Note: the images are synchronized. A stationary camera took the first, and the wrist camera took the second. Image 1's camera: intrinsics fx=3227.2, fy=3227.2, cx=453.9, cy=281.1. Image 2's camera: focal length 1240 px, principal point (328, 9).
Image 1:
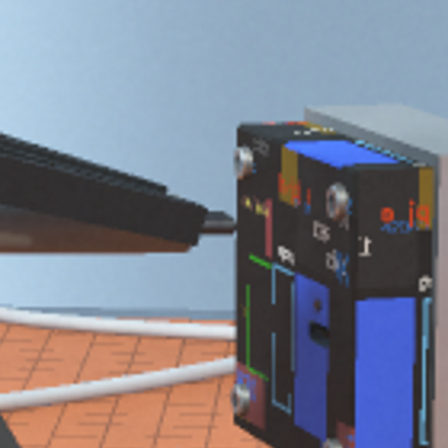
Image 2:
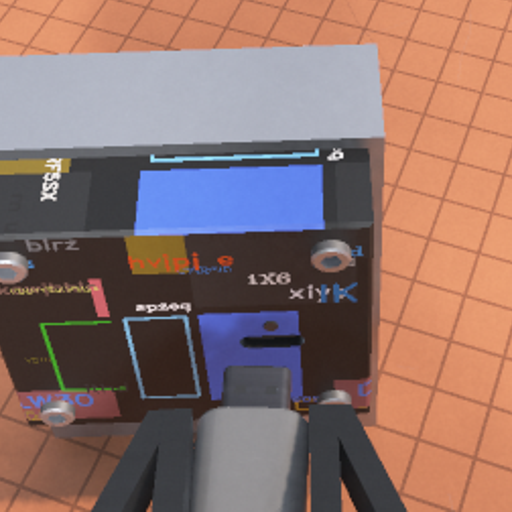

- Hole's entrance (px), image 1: (318, 333)
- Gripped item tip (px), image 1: (229, 222)
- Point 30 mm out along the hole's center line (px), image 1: (127, 345)
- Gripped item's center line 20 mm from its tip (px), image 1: (97, 223)
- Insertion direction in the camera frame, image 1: [0.92, -0.05, 0.39]
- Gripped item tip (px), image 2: (258, 370)
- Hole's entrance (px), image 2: (272, 341)
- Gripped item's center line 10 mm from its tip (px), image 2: (252, 447)
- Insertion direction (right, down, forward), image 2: [-0.03, -0.70, 0.71]
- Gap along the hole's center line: 14.1 mm
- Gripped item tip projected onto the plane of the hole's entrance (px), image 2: (258, 271)
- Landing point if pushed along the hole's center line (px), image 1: (318, 218)
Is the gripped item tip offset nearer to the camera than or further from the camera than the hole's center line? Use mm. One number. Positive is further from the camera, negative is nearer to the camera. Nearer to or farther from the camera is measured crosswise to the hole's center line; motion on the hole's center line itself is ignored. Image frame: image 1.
-2.4
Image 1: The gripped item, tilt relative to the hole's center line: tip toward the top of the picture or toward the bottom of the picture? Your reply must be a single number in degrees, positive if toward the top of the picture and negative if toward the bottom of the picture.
-2
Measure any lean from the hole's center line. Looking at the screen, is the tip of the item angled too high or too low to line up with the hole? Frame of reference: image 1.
Too low
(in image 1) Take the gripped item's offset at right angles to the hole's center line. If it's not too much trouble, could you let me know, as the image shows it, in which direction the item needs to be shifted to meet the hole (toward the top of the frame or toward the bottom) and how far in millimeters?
Toward the bottom of the frame, 17.3 mm
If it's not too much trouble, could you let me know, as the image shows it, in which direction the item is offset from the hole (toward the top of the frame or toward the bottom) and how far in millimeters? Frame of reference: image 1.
Toward the top of the frame, 17.3 mm
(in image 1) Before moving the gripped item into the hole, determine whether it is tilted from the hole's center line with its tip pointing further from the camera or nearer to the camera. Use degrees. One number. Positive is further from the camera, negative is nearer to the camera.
-3
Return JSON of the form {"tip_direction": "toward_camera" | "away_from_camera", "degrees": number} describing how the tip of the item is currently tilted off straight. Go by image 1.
{"tip_direction": "toward_camera", "degrees": 3}
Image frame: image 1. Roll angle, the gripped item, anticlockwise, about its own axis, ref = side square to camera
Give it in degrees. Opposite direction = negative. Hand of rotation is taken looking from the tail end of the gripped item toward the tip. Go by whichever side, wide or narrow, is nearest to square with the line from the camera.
-10
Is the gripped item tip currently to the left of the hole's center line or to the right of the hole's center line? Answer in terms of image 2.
Left
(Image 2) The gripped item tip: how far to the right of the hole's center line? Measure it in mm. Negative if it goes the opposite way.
-1.8
